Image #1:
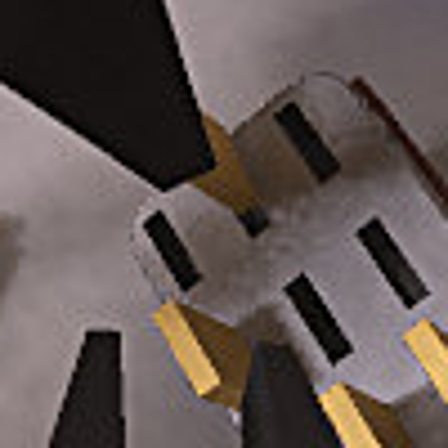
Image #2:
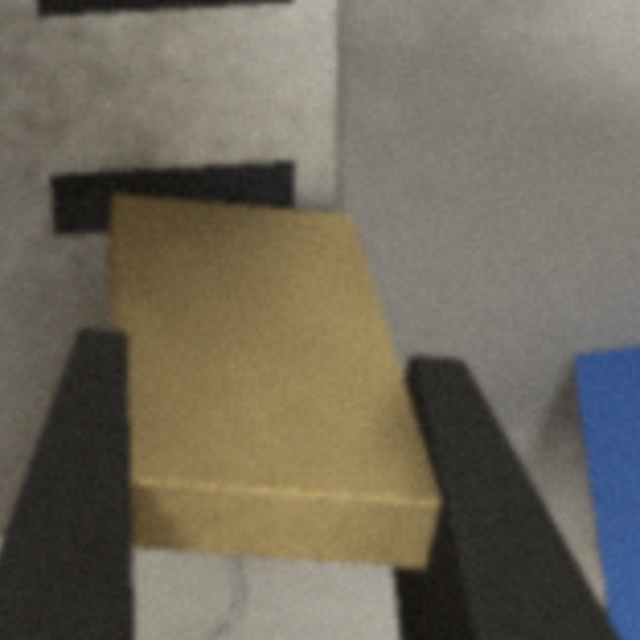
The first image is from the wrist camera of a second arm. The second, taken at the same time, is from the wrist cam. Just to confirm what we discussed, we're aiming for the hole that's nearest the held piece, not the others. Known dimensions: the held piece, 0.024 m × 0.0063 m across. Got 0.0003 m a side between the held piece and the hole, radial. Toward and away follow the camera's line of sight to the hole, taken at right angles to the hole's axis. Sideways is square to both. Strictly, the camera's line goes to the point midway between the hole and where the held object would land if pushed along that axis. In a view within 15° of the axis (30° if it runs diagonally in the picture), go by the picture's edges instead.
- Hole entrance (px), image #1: x=238, y=196
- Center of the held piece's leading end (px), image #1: x=232, y=171
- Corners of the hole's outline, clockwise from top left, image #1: x=205, y=170, x=225, y=154, x=272, y=223, x=251, y=240
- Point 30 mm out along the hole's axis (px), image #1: x=184, y=159
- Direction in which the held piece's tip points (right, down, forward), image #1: [0.53, 0.13, 0.84]
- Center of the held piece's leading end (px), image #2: x=229, y=232
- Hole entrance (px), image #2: x=173, y=198
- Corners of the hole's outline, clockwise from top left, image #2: x=49, y=174, x=294, y=159, x=295, y=222, x=53, y=236
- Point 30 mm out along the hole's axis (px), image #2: x=190, y=336
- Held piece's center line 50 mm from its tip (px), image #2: x=275, y=499
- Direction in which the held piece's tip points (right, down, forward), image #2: [-0.03, -0.54, 0.84]
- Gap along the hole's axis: 2.7 mm
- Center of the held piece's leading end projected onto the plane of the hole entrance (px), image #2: x=227, y=221
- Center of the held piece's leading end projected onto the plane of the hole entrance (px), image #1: x=236, y=174

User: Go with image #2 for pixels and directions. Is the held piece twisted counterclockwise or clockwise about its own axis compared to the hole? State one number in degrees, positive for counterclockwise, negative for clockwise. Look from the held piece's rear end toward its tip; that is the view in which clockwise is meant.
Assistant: -9

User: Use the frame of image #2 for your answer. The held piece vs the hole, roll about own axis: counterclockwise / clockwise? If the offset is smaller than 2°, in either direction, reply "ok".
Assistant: Clockwise

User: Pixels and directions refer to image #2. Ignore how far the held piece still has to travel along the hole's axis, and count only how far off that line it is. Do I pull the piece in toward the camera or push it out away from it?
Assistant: Pull it in toward the camera, 3.4 mm.

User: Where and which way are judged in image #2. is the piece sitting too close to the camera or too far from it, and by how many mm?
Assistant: too far from the camera, 3.4 mm

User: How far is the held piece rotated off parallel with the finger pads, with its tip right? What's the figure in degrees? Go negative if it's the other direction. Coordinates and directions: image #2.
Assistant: 0
